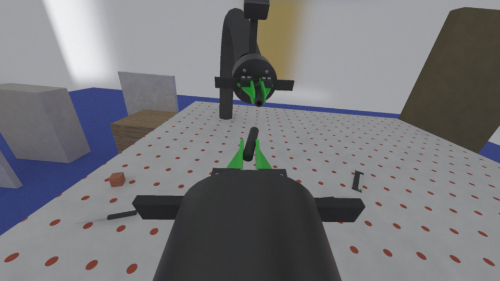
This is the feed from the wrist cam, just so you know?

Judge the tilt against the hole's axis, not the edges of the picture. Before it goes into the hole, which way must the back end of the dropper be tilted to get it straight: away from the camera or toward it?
The back end must be tilted 2° away from the camera.

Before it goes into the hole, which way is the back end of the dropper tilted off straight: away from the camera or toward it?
The back end is tilted 2° toward the camera.

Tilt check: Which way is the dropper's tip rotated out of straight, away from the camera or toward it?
The tip is rotated 2° away from the camera.

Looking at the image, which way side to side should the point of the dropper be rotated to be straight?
Left

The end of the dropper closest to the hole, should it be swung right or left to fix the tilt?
It should be swung left.

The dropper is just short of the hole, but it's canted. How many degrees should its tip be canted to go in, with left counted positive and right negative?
+9°
